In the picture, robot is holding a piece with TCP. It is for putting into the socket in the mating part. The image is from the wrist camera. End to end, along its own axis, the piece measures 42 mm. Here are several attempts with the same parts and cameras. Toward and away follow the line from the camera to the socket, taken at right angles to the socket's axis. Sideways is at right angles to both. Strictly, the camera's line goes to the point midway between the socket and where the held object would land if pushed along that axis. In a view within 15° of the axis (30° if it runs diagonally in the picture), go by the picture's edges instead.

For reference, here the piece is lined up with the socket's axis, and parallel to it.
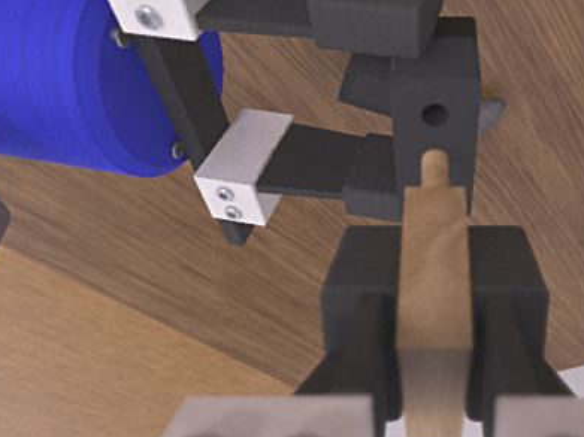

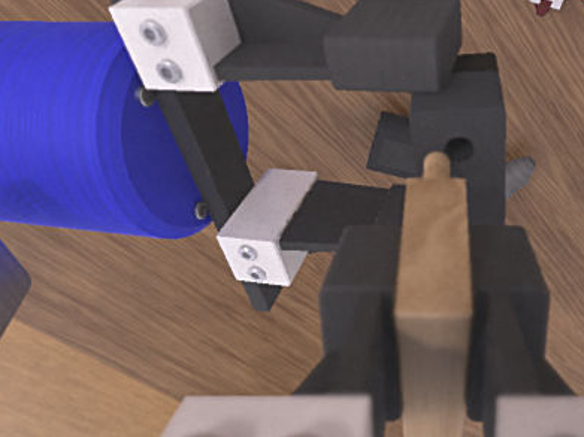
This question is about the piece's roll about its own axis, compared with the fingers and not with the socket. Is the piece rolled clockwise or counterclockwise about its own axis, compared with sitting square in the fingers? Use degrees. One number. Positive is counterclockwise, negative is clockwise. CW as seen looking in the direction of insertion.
0
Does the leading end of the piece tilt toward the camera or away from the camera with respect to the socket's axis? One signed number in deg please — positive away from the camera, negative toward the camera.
0
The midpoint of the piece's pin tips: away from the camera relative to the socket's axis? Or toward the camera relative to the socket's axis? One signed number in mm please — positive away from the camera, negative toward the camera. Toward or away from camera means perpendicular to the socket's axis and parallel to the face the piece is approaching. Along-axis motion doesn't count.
1.8
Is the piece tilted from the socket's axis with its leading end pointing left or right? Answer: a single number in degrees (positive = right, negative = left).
0

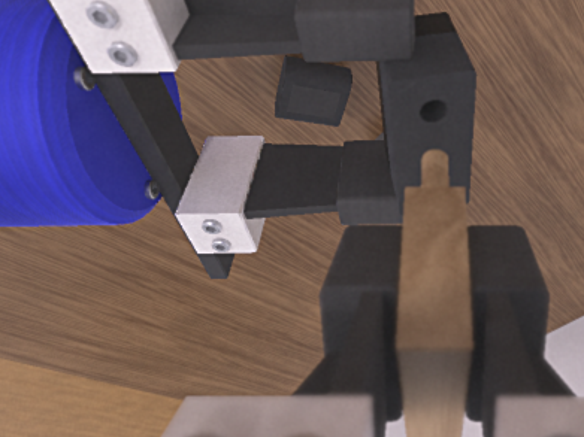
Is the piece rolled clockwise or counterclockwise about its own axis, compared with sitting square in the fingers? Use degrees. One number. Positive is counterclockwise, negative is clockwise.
0
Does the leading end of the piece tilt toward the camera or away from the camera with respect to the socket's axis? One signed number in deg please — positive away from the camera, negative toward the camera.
3
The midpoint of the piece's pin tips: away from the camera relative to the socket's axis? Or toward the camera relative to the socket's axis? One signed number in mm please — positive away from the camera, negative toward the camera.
-1.8
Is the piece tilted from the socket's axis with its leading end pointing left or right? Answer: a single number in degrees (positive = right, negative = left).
12

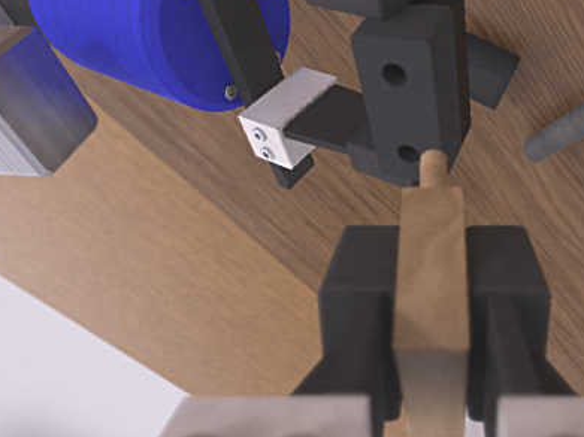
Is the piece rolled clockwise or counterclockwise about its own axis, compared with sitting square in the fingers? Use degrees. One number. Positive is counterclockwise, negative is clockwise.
2
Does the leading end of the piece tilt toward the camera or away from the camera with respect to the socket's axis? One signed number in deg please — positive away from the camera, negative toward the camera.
8
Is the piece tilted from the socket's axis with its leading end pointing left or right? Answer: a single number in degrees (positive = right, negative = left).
-17

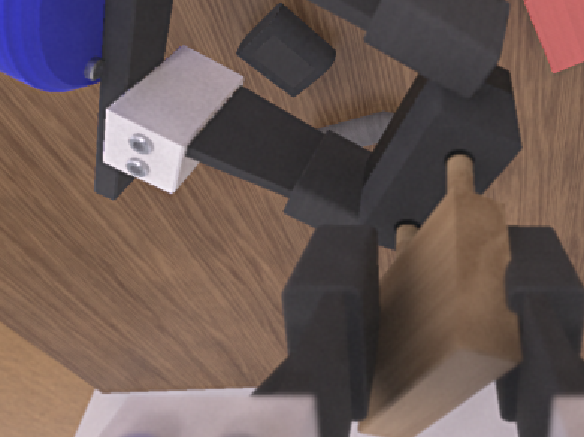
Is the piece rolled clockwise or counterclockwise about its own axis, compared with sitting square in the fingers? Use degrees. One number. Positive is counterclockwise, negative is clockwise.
-27
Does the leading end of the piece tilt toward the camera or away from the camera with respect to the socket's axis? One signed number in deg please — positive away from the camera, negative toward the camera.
1
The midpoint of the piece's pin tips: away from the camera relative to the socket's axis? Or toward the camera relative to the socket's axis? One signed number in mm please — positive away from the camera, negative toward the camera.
0.3
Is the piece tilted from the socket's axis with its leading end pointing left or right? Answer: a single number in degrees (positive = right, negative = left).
0

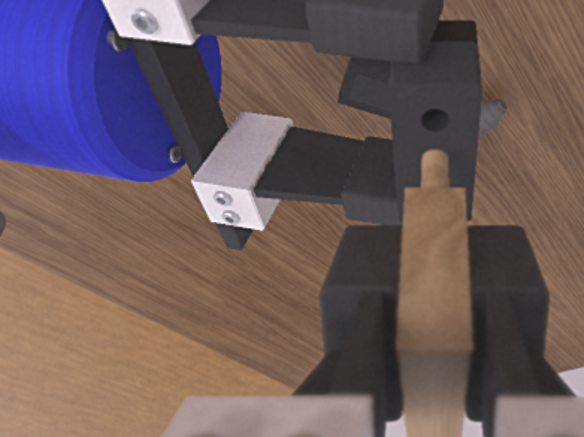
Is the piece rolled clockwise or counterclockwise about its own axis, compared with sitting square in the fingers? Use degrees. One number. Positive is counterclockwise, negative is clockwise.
0
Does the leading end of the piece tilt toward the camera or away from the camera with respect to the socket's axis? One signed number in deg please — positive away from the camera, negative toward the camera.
0
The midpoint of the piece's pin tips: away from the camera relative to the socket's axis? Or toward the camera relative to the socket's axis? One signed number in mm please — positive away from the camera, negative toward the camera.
0.1
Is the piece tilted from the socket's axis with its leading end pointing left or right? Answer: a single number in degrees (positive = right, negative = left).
0

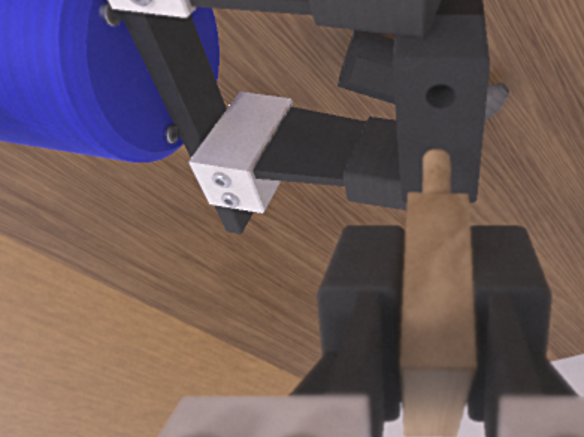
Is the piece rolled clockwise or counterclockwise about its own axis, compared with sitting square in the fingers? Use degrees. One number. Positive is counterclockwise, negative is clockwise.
-2
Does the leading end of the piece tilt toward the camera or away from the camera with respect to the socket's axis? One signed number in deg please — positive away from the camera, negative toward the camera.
-3
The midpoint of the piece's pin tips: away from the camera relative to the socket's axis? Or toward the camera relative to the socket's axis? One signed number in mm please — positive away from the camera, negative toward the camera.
4.0
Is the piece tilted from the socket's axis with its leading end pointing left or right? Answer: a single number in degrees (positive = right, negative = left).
0

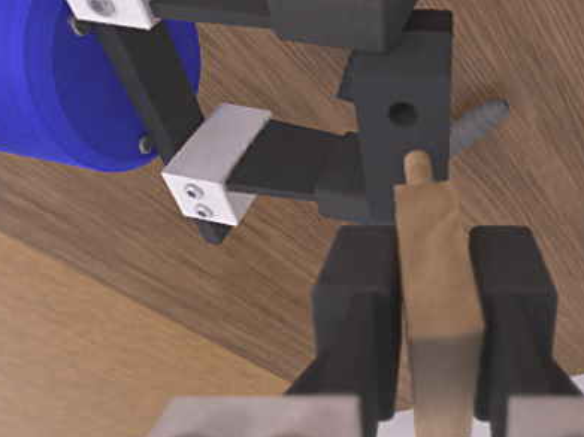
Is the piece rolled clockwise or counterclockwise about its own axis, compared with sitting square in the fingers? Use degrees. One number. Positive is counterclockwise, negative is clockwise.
0
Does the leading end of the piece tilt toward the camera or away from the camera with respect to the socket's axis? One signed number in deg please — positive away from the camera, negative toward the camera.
5
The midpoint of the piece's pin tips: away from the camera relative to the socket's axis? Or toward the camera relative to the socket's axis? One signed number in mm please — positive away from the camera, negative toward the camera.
5.8
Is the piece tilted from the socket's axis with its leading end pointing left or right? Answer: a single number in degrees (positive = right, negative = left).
-9
